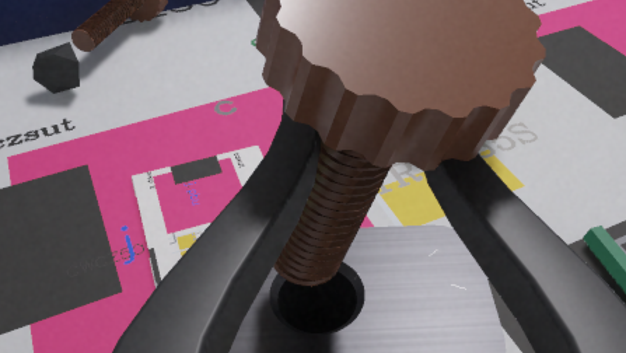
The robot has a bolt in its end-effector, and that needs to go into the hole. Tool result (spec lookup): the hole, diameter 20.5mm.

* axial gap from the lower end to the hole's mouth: 11.5 mm
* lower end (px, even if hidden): (304, 250)
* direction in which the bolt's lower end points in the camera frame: [-0.23, 0.68, 0.69]
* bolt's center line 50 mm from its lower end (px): (354, 133)
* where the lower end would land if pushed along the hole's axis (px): (305, 281)

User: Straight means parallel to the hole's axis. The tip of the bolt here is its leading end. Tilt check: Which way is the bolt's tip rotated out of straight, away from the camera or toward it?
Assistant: The tip is rotated 14° away from the camera.

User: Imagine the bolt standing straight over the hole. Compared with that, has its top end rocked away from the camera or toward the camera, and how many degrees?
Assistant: Toward the camera, 14 degrees.

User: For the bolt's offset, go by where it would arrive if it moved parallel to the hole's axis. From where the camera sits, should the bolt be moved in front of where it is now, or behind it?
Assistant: in front
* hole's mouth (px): (317, 293)

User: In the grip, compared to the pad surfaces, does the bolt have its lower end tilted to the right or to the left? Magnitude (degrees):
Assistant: left, 13 degrees
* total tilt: 19 degrees
